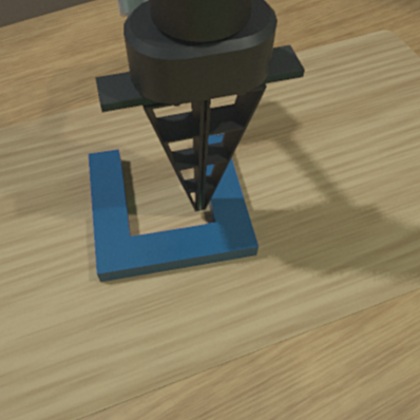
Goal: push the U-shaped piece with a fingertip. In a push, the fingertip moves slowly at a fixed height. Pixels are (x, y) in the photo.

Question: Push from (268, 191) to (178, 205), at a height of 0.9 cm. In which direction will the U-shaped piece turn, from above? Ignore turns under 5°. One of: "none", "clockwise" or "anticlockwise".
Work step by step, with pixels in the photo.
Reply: In the photo, it goes mostly left.
The center of mass is at (169, 211).
The push's line passes through the center of mass.
Pushing left, through the center of mass, slides it with almost no turn.
Answer: none
